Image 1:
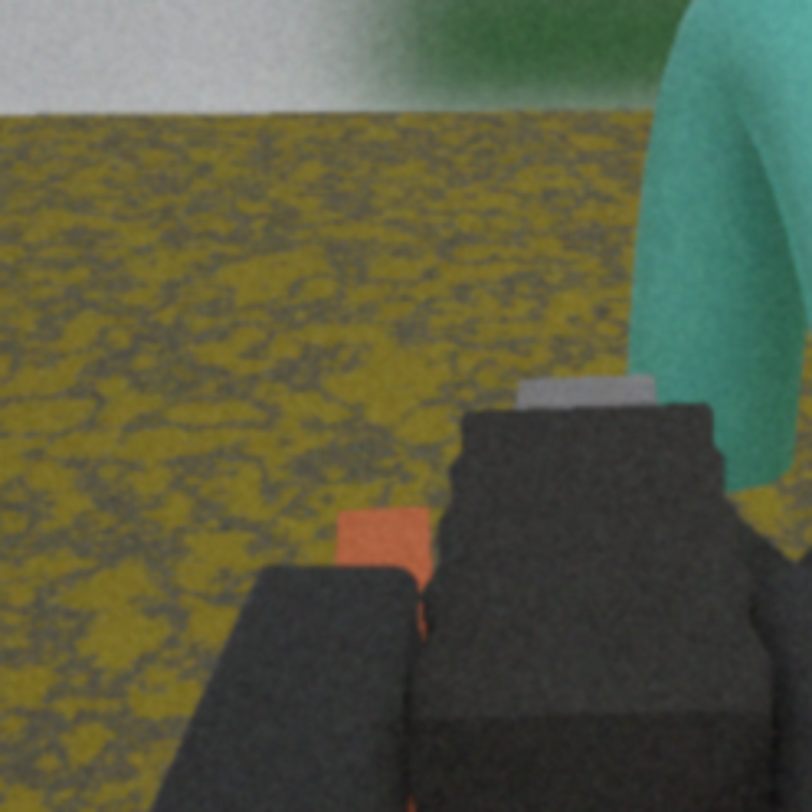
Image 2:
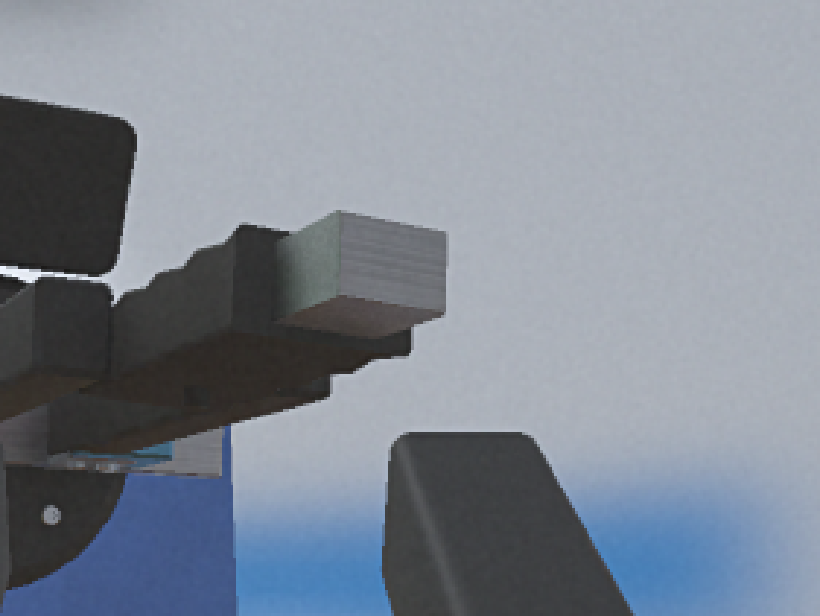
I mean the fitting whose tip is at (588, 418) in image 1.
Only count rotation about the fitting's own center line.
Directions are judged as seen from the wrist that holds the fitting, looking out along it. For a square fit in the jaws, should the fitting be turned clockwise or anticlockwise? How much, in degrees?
clockwise, 2 degrees
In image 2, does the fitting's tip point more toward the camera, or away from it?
toward
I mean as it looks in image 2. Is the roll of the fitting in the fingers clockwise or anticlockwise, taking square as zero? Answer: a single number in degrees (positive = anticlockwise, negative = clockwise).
-2
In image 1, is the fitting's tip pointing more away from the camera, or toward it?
away
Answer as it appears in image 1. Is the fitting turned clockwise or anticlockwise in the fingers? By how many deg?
anticlockwise, 2 degrees
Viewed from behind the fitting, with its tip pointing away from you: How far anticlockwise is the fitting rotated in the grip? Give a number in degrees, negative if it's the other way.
+2
